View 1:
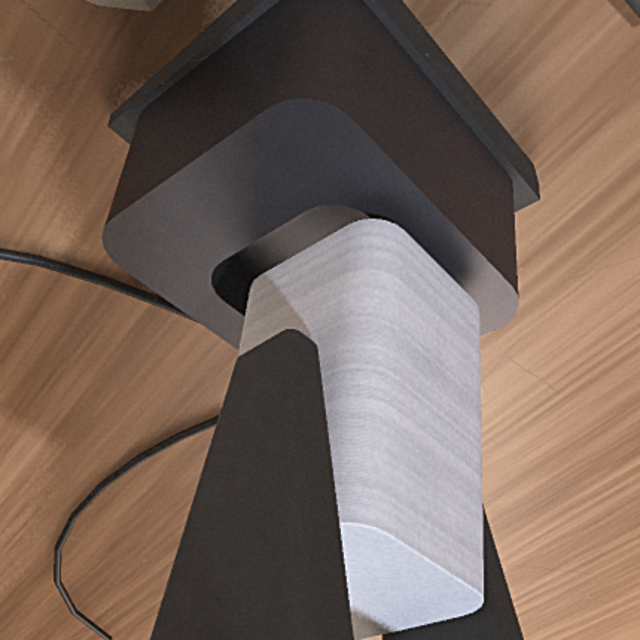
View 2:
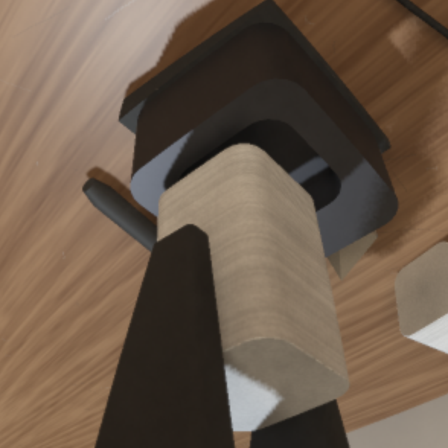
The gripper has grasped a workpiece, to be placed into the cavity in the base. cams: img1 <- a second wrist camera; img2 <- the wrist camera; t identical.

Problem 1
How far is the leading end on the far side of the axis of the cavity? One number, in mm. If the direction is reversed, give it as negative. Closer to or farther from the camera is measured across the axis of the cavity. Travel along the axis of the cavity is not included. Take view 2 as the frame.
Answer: 2
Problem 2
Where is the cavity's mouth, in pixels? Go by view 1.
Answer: (330, 294)
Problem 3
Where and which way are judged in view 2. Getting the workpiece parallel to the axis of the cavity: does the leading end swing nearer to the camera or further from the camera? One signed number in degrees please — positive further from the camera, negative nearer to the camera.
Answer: 1
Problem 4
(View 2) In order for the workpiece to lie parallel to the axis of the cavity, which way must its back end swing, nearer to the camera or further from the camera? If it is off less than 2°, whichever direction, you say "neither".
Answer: neither
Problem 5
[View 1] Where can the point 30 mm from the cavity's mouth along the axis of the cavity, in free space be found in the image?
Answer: (315, 436)
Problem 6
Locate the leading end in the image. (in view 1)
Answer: (365, 303)
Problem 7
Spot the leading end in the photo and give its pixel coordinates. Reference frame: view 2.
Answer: (236, 204)
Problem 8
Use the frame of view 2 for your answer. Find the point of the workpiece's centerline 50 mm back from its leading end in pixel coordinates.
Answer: (252, 378)
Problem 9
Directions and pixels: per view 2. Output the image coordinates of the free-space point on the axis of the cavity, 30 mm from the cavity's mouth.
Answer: (272, 276)
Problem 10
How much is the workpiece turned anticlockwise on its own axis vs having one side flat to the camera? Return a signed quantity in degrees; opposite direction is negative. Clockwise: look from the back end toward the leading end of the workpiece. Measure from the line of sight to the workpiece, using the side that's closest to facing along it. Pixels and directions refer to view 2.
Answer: 36
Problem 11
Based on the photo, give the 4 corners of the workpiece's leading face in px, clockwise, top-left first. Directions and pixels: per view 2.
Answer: (148, 202), (246, 134), (322, 207), (229, 261)
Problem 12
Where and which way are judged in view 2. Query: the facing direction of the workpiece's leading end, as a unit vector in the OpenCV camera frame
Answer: [-0.07, -0.78, 0.62]
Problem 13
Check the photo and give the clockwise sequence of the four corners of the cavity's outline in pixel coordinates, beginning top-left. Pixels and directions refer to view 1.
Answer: (192, 278), (341, 190), (466, 309), (322, 374)
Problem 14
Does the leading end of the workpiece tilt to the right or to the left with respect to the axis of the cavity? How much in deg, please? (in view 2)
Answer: 0°
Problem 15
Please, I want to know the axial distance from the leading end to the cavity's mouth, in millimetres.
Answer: 4 mm
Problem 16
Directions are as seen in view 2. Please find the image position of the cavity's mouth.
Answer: (261, 186)
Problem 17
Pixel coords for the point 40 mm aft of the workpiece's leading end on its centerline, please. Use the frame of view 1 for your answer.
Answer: (347, 507)
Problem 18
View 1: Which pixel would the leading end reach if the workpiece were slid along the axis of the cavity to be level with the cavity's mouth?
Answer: (366, 287)
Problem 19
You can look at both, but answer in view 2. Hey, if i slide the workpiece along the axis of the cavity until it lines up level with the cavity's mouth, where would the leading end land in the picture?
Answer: (236, 194)
